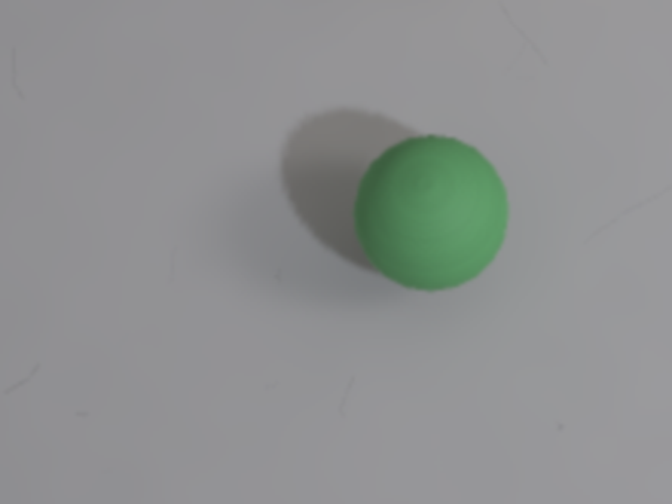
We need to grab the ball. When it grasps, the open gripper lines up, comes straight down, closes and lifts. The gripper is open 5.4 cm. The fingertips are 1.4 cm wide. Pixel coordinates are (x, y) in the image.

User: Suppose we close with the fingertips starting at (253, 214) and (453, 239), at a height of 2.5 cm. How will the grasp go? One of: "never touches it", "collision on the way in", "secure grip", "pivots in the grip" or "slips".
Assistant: collision on the way in
